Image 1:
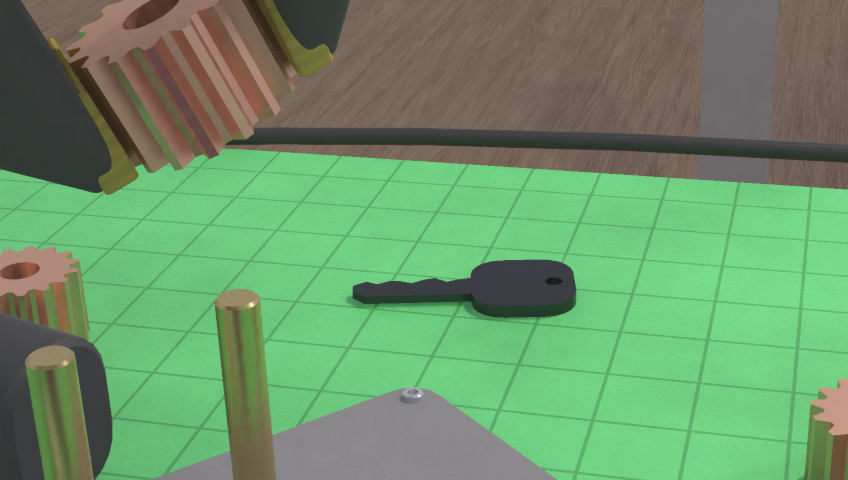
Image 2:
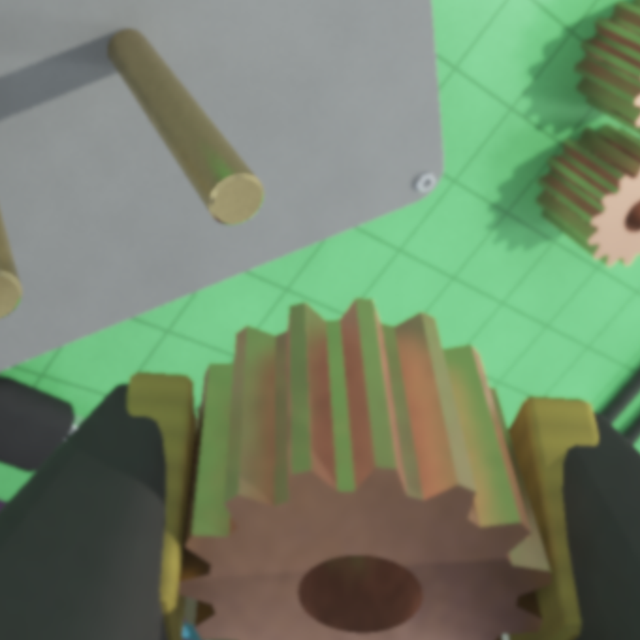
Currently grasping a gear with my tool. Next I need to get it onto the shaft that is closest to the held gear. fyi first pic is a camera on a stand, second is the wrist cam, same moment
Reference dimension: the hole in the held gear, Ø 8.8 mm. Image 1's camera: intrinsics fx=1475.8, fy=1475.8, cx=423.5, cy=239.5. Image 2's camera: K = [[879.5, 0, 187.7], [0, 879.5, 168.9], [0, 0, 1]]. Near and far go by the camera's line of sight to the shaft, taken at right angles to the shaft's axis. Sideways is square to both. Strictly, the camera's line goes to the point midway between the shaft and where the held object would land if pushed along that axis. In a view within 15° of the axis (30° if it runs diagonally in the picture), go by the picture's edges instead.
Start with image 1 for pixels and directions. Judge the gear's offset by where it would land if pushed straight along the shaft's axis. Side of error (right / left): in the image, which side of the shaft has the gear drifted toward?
Left

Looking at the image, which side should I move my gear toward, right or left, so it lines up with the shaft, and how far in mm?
Right, 0.8 mm

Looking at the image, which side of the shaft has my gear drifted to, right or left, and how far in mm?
Left, 0.8 mm

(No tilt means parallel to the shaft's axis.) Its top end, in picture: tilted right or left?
left

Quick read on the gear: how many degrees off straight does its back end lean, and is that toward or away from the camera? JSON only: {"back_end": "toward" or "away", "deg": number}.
{"back_end": "toward", "deg": 5}

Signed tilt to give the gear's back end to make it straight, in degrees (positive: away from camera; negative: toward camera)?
+5°

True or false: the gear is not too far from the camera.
True

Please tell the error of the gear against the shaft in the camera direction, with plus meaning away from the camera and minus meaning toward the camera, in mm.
-4.1 mm

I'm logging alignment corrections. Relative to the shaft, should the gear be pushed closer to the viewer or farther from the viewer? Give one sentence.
It should be pushed farther from the viewer.
